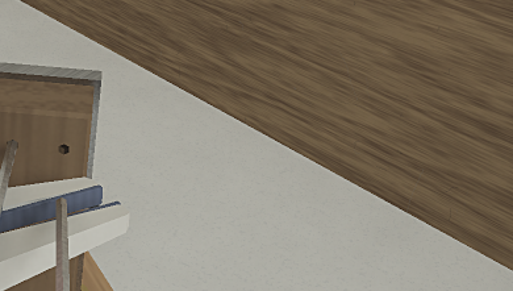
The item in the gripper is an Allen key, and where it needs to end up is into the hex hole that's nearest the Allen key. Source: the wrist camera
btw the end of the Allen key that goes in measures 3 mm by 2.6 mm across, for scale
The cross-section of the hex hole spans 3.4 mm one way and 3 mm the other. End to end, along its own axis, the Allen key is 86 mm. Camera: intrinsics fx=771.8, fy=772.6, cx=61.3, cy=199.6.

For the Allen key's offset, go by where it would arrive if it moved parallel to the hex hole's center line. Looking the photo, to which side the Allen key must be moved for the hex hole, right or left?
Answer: Left

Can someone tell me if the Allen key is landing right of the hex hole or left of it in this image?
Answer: It's landing right of it.

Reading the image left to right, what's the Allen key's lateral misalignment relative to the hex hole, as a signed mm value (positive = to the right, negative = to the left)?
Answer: +1.1 mm

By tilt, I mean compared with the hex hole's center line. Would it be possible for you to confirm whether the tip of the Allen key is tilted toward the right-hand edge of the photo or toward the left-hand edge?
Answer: It is tilted toward the left-hand edge.

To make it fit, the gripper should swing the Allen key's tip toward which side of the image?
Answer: Right

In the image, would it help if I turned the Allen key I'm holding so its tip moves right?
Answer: Yes

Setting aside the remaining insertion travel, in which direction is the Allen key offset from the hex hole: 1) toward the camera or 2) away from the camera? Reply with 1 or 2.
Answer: 2

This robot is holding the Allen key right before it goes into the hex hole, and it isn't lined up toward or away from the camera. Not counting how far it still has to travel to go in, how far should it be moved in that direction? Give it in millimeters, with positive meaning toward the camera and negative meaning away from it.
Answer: +0.8 mm

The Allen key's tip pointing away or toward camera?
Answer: away

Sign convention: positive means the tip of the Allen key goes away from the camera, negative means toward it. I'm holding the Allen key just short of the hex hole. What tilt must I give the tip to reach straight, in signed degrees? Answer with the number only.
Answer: -12

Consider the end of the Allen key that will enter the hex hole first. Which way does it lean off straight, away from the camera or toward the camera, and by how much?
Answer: Away from the camera, 12°
